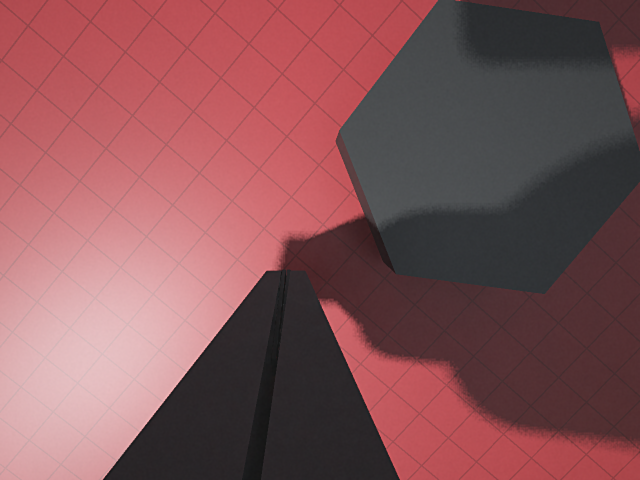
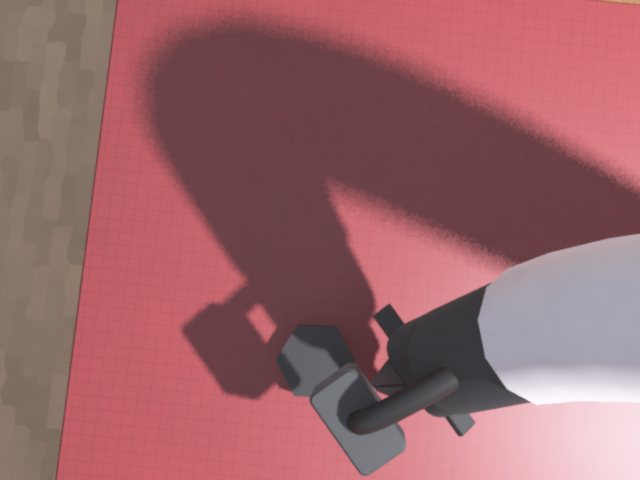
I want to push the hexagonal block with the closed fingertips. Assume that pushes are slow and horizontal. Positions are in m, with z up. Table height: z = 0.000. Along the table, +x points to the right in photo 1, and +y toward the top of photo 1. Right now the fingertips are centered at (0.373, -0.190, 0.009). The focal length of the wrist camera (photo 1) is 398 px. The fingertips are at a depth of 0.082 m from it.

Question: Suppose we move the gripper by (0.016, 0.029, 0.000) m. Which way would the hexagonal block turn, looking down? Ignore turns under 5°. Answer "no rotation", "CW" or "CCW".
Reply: CW

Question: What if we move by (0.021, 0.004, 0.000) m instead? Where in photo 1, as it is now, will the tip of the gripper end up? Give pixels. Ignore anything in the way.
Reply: (388, 256)

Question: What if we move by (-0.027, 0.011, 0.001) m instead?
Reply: (150, 225)

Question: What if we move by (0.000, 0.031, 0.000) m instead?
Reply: (285, 120)
